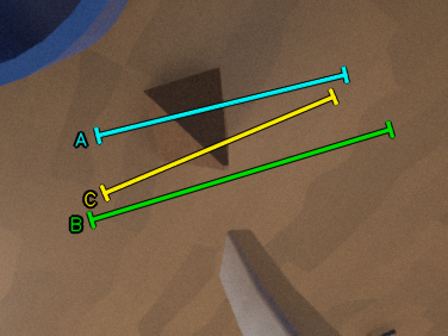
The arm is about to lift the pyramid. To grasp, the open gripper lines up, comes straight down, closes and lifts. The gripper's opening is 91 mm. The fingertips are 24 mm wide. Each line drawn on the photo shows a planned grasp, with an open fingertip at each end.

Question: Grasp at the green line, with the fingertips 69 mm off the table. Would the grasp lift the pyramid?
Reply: No.
